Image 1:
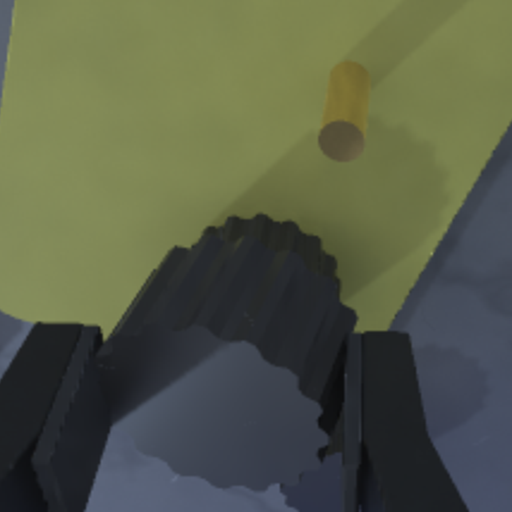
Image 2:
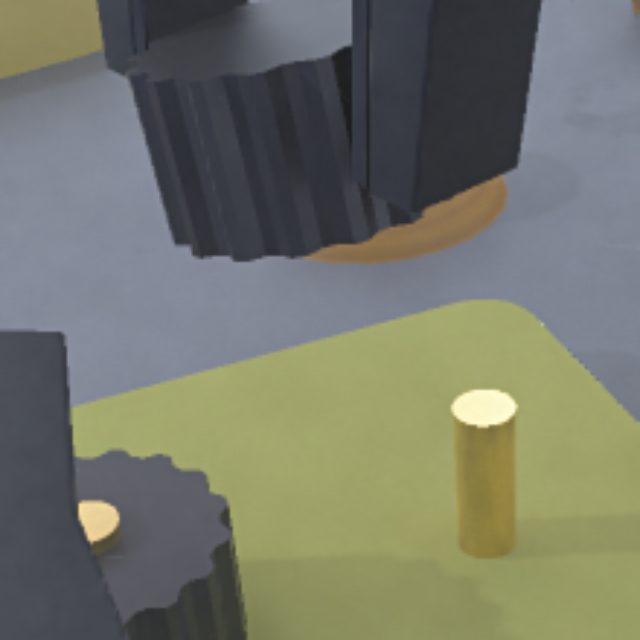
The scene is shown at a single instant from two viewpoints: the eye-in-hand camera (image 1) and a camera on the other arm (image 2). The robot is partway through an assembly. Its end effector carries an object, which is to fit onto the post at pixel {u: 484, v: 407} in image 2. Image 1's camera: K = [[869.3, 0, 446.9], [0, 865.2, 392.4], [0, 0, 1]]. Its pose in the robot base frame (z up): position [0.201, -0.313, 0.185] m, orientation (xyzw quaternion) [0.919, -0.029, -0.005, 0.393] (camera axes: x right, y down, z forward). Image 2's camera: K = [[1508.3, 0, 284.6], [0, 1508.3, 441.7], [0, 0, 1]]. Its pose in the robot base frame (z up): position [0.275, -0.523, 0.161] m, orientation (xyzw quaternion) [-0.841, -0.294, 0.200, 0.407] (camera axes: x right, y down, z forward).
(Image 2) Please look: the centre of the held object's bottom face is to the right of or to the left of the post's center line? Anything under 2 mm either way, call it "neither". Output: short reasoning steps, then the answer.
Leading end at (317, 199), post at (484, 407)
Gap along the axis ≈ 32.6 mm
Pushed straight on, it lands at (338, 423)
Its miss has a component of 145.9 px to the left
Scale that way ≈ 7.7 px/mm
Offset = 145.9 / 7.7 = 18.9 mm
Final answer: left
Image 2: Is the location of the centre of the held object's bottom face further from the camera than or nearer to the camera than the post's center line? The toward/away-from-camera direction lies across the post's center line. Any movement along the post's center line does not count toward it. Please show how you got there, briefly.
Image 2: leading end at (317, 199), post at (484, 407)
Image 1: leading end at (256, 325), post at (341, 141)
Let g be the gap along the axis, d the offset away from image 2's camera, and s the offset to the right in image 2
s ≈ -19.0 mm
In image 2 it looks 25.0 mm out along the axis: 0.82 g + 0.58 d + 0.03 s = 25.0
In image 1 it looks 30.7 mm out along the axis: 0.51 g - 0.5 d - 0.7 s = 30.7
Solving: g = 32.4 mm, d = -1.7 mm
Final answer: nearer
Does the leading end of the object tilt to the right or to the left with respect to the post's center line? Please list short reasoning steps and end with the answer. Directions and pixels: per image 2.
Leading end at (317, 199)
20 mm back along its center line: (279, 31)
If it were straight, that would be at (302, 36)
The difference has a component of 23.3 px to the left
At about 9.01 px/mm, that's 23.3 / 9.01 = 2.6 mm
Its rear end leans asin(2.6 / 20) = 7° that way, so its leading end points to the right
Final answer: right
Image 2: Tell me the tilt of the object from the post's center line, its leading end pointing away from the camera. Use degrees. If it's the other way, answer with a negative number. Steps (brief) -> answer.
If it were straight, the object would be seen about 63° from end-on
It's seen about 71° from end-on
Its rear end leans 71 - 63 = 8° further from the camera, so its leading end points nearer to the camera
Final answer: -8
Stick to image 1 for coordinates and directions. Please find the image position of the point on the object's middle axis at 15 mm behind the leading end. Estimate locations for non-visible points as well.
(223, 389)
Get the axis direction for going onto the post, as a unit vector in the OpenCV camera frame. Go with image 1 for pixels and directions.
[-0.01, -0.72, 0.69]
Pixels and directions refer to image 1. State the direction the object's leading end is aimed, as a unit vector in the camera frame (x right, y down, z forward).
[0.17, -0.70, 0.69]
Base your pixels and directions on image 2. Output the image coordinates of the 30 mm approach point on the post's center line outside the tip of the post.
(478, 200)
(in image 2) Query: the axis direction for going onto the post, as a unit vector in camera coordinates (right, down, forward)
[0.10, 0.80, 0.59]
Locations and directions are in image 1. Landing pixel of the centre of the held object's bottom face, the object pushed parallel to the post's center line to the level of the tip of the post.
(280, 209)
